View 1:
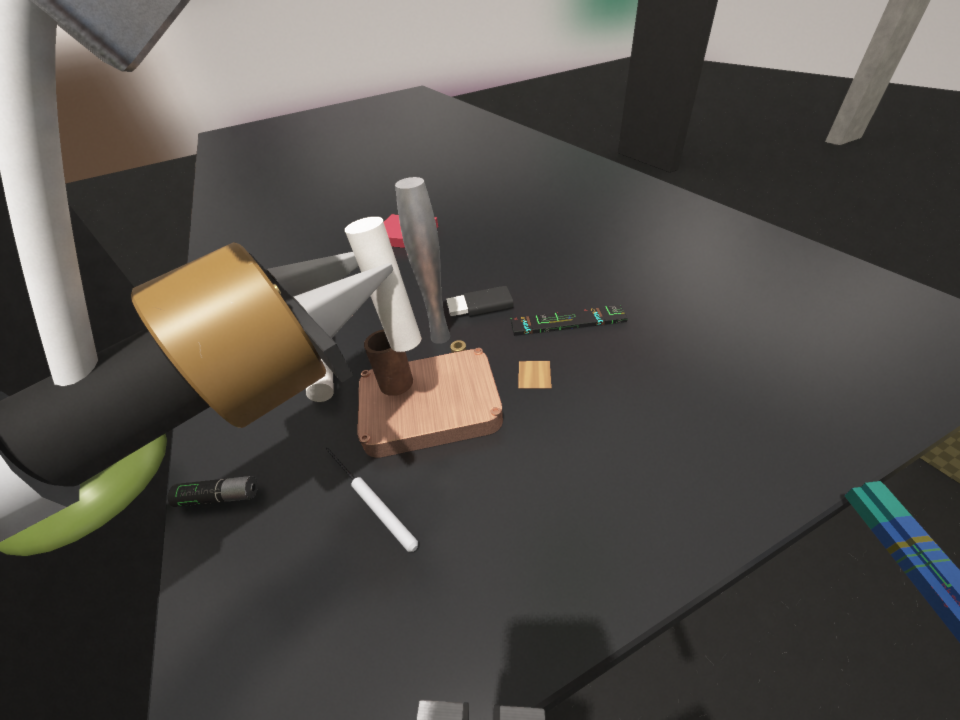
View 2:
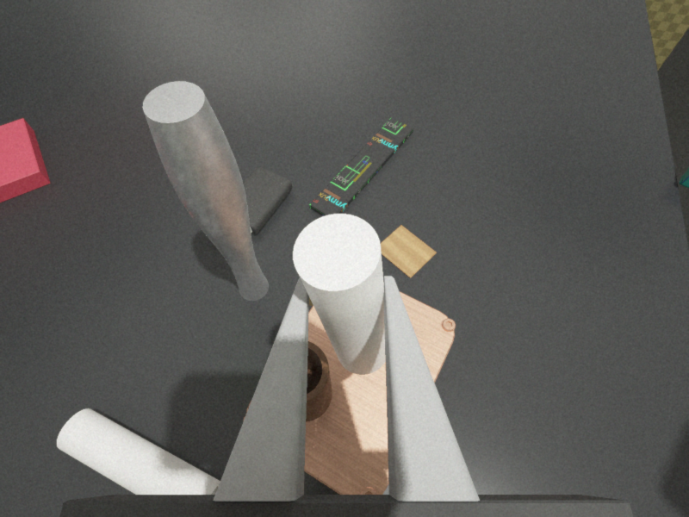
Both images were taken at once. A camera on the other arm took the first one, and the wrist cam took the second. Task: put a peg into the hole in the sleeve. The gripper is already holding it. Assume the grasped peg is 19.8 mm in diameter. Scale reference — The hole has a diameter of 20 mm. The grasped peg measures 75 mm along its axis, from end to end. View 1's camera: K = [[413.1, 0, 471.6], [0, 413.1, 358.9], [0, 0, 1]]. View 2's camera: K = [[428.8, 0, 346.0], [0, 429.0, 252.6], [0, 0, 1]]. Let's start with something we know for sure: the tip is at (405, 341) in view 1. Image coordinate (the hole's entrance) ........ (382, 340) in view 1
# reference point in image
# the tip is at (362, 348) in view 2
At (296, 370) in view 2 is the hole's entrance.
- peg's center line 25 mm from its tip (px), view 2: (356, 325)
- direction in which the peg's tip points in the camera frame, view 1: [0.18, 0.76, 0.62]
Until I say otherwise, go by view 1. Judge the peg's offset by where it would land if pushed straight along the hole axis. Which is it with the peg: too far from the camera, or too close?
Too close to the camera, 22.0 mm.
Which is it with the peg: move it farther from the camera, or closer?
Move it farther from the camera, 22.0 mm.
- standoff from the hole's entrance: 11.6 mm
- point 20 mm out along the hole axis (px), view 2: (291, 355)
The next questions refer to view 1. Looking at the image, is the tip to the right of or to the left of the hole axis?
right
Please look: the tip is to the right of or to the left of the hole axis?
right
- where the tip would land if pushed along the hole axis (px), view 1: (409, 355)
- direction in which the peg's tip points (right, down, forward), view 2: [0.11, 0.48, 0.87]
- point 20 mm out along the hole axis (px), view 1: (374, 317)
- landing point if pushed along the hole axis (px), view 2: (361, 357)
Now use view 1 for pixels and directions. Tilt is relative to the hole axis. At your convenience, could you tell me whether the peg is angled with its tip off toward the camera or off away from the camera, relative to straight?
Toward
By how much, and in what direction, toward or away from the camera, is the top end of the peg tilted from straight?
6° away from the camera
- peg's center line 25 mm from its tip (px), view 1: (393, 307)
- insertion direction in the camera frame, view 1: [0.10, 0.72, 0.69]
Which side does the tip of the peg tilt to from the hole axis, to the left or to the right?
right
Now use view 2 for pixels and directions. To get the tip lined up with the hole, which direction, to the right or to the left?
left
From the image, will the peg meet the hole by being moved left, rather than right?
Yes
